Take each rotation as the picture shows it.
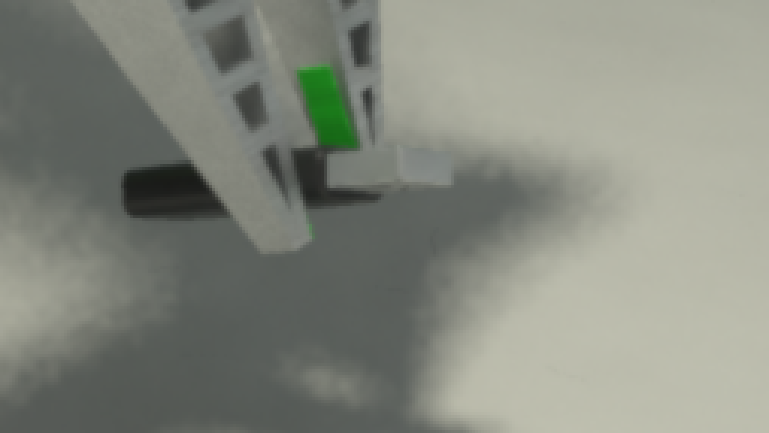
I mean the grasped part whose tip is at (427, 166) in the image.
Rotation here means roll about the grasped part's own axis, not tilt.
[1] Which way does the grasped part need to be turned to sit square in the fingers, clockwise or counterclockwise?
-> Counterclockwise
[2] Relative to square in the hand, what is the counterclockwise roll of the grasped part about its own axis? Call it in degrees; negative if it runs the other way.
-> -25
